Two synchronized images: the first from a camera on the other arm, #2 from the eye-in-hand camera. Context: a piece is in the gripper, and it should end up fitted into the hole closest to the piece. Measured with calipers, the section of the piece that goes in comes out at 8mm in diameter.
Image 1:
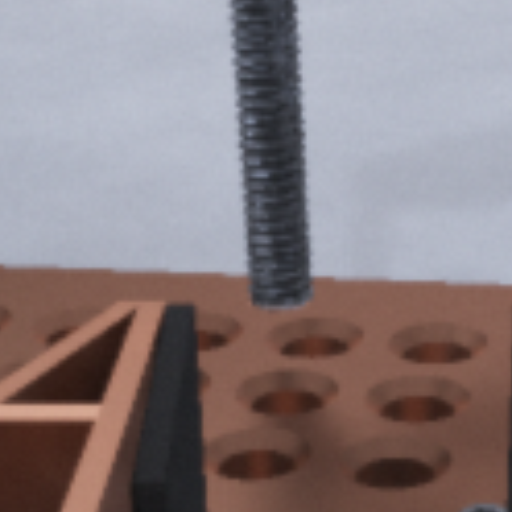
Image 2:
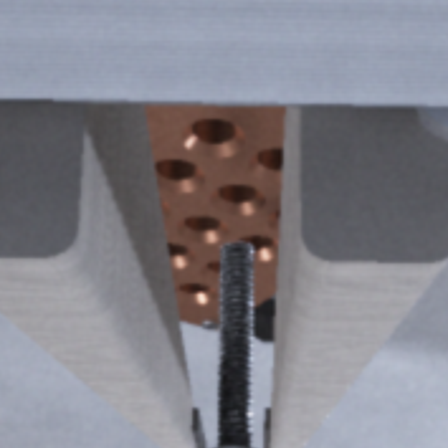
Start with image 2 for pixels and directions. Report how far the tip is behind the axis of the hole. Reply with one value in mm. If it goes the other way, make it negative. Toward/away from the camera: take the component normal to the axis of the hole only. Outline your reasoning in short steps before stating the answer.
Image 2: tip at (237, 248), hole at (237, 200)
Image 1: tip at (281, 299), hole at (286, 391)
Let g be the gap along the axis, d the offset away from image 2's camera, and s the offset to the right in image 2
s ≈ 0.0 mm
In image 2 it looks 10.5 mm out along the axis: 0.85 g + 0.52 d = 10.5
In image 1 it looks 0.0 mm across the axis (right is positive): -0.95 d + 0.31 s = 0.0
Solving: g = 12.4 mm, d = 0.0 mm
Answer: 0.0

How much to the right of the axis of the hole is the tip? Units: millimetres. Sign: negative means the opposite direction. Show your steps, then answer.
Tip at (237, 248), hole at (237, 200)
Gap along the axis ≈ 12.3 mm
Pushed straight in, it lands at (237, 200)
Its miss has a component of 0.0 px to the left
Scale that way ≈ 4.29 px/mm
Offset = 0.0 / 4.29 = 0.0 mm
Answer: 0.0

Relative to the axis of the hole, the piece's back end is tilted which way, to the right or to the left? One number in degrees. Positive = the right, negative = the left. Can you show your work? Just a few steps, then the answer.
Tip at (237, 248)
30 mm back along its center line: (235, 372)
If it were straight, that would be at (235, 372)
The difference has a component of 0.0 px to the left
At about 4.5 px/mm, that's 0.0 / 4.5 = 0.0 mm
Its back end leans asin(0.0 / 30) = 0° that way
Answer: 0
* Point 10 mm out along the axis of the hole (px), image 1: (282, 317)
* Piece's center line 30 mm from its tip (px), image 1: (266, 53)
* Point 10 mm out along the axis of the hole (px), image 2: (237, 239)
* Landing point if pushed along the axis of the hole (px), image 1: (286, 391)

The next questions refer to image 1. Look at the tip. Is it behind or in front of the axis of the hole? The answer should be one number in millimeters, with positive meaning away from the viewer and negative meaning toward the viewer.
0.0

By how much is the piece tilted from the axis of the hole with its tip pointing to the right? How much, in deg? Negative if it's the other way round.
0
